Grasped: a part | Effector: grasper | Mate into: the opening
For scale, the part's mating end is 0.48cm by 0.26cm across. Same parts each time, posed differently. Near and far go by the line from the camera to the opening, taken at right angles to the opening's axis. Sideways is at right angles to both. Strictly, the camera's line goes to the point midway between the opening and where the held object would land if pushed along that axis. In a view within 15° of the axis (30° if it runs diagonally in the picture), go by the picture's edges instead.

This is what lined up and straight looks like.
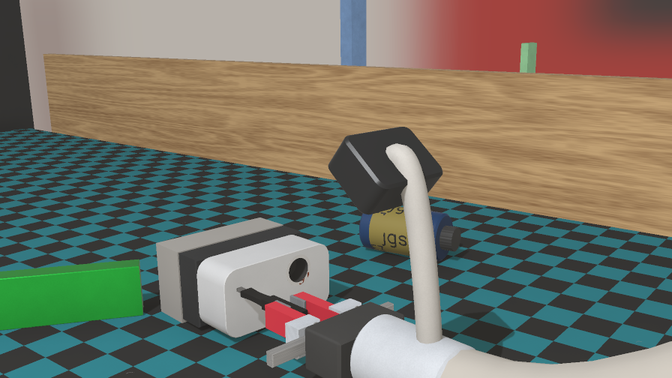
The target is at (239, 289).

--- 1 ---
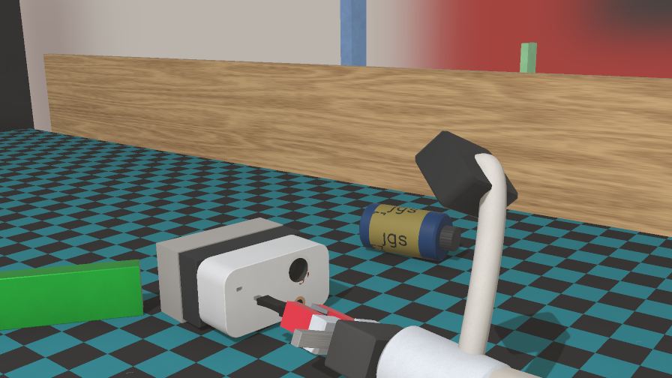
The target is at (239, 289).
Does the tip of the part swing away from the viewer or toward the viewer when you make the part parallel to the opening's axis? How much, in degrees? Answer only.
toward, 2°
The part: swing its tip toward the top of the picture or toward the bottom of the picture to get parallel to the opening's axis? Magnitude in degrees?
up, 2°
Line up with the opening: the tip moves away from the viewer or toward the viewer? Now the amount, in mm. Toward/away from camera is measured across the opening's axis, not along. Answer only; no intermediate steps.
away, 3.1 mm
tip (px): (256, 297)
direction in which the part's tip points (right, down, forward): [-0.67, -0.12, 0.73]
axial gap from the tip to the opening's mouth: 23.8 mm

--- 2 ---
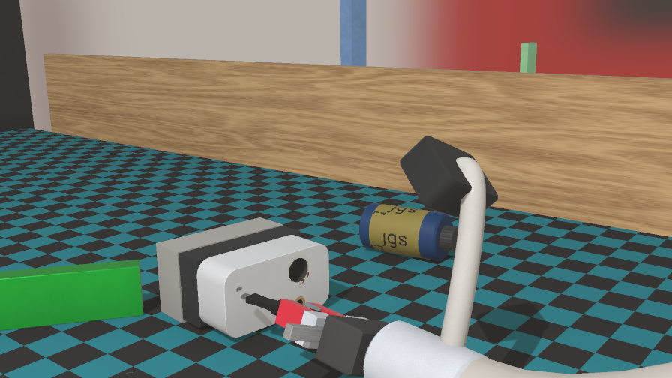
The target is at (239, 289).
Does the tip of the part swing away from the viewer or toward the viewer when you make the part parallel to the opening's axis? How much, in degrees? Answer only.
away, 6°
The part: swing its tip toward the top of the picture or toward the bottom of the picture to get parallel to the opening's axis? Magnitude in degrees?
up, 5°
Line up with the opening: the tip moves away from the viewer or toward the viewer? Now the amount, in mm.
toward, 1.7 mm
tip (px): (243, 295)
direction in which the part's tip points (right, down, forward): [-0.78, -0.14, 0.62]
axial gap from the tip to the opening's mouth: 5.4 mm

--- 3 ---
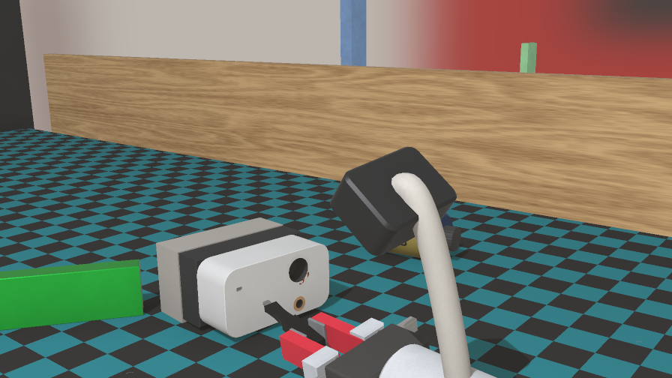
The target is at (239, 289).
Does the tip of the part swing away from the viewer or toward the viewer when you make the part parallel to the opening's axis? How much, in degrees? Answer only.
toward, 5°
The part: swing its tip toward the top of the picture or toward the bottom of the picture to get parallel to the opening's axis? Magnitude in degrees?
down, 10°
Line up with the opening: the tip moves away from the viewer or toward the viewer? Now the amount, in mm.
toward, 1.1 mm
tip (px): (265, 302)
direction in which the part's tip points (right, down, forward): [-0.55, -0.28, 0.78]
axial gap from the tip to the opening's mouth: 29.8 mm

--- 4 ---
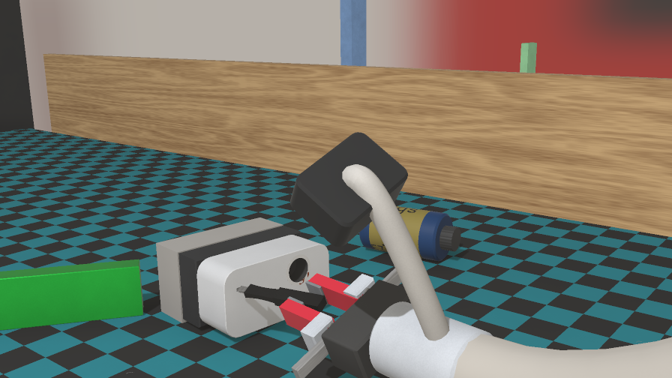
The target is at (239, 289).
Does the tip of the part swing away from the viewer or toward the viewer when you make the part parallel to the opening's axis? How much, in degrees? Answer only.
away, 15°
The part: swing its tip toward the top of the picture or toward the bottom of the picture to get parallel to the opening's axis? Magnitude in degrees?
up, 11°
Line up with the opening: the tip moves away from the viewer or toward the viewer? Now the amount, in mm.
away, 1.5 mm
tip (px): (240, 289)
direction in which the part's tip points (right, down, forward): [-0.88, -0.09, 0.47]
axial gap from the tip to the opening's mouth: 2.5 mm

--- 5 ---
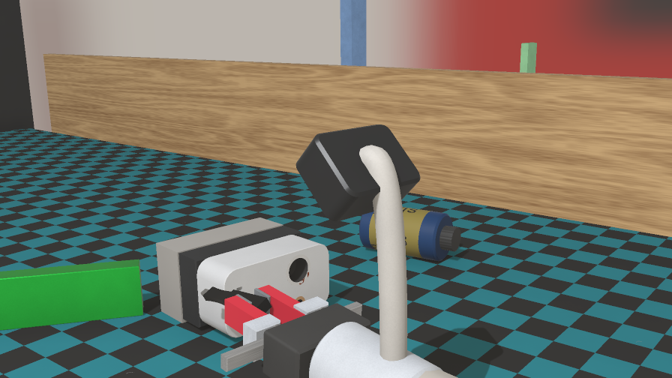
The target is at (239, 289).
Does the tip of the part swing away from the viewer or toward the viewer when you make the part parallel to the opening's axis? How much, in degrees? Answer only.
toward, 4°
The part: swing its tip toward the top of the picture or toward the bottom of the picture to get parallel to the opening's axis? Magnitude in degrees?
up, 6°
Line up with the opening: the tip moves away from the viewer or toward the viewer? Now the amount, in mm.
away, 29.7 mm
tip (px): (203, 292)
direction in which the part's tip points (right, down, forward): [-0.68, -0.04, 0.73]
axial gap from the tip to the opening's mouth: 2.9 mm

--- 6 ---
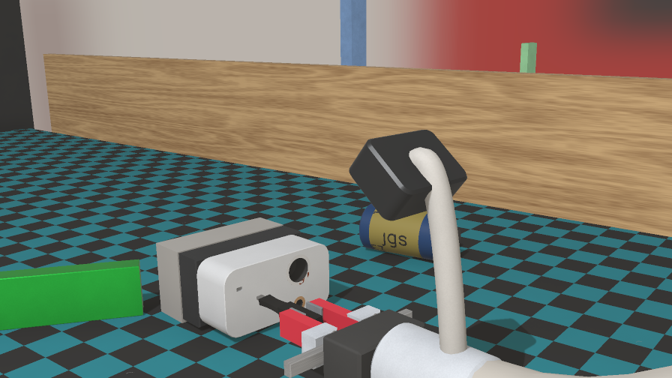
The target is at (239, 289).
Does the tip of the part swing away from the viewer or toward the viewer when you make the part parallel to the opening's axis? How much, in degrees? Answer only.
toward, 6°
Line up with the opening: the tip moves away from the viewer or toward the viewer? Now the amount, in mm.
toward, 4.9 mm
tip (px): (259, 297)
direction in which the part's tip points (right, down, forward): [-0.62, -0.14, 0.77]
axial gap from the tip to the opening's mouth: 17.4 mm

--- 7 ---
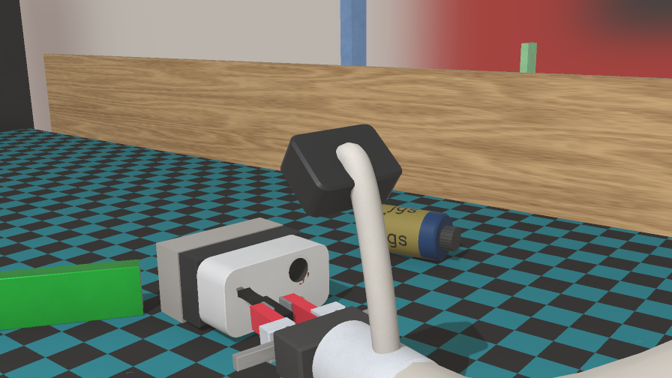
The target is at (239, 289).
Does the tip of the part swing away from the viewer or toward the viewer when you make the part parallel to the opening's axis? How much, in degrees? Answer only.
toward, 9°
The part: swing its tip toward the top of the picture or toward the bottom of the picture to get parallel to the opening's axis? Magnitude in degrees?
down, 5°
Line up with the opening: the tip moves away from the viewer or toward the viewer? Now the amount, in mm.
away, 1.9 mm
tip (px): (239, 289)
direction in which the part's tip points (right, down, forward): [-0.55, -0.18, 0.82]
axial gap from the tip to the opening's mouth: 2.3 mm
